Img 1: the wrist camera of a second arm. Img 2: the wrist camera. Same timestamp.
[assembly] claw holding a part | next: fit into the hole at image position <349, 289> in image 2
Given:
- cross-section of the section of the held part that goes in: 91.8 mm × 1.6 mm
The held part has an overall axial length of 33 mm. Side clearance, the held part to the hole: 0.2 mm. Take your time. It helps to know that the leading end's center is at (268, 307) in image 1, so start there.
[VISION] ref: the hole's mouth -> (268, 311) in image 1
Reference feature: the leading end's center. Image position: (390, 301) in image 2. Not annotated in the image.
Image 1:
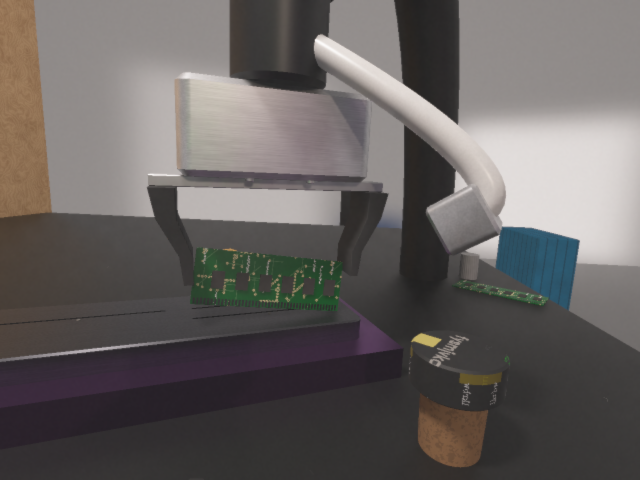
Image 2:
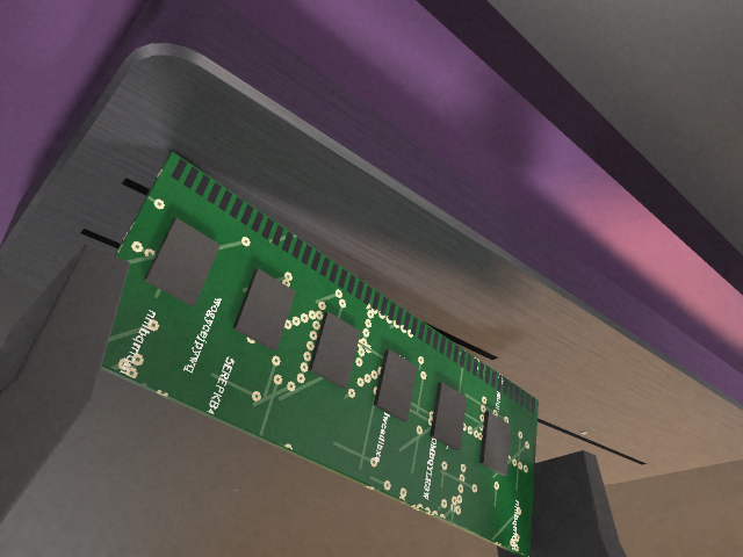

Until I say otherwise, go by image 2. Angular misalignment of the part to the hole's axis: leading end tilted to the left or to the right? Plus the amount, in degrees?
10.6 degrees right
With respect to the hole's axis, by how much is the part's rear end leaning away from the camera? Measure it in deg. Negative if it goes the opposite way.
0.3
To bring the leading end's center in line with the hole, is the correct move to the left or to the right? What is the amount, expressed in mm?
7.9 mm left
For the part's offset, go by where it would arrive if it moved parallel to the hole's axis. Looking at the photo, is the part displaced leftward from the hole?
No
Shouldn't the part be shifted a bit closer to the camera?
No
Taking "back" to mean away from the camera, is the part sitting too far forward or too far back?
too far forward
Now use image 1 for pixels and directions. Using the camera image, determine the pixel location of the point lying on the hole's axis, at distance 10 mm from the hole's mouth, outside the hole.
(268, 296)
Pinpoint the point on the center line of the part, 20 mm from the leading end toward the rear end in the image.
(272, 275)
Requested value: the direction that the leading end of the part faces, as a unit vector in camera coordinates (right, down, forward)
[-0.12, 0.99, 0.00]
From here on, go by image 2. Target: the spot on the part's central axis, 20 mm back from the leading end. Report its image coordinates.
(368, 403)
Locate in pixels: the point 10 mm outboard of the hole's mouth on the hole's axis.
(347, 334)
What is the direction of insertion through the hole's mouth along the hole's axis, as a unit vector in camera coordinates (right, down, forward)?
[0.02, -0.84, 0.54]
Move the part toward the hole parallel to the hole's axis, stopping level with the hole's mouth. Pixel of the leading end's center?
(390, 273)
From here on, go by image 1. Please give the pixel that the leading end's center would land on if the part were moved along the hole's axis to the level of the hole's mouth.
(268, 317)
